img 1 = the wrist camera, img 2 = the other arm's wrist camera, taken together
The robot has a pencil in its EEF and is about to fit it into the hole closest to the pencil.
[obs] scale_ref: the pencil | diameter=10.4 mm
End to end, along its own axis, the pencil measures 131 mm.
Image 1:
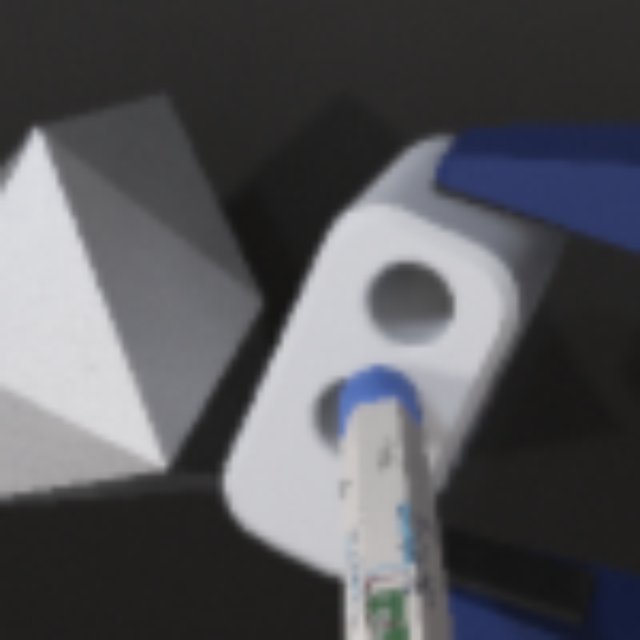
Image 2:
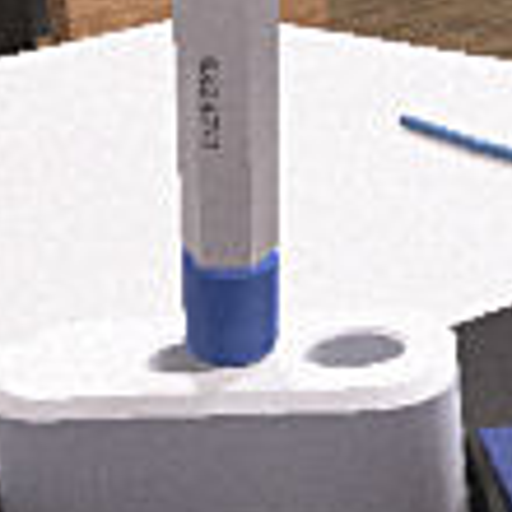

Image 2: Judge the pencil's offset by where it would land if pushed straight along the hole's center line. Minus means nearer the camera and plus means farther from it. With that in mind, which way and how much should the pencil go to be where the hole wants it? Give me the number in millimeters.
+2.5 mm
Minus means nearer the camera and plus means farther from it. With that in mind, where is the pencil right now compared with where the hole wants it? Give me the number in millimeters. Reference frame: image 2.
-2.5 mm
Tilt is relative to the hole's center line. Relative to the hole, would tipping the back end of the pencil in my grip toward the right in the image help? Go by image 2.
No
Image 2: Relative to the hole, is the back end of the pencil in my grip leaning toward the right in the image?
Yes
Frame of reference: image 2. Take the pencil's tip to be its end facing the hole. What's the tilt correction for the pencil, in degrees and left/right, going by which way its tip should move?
4° right
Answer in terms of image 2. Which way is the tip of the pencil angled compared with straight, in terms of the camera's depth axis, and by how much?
Away from the camera, 15°
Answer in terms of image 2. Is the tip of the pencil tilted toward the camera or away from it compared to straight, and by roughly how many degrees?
Away from the camera, 15°
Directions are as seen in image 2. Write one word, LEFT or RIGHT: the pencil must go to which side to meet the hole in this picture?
LEFT
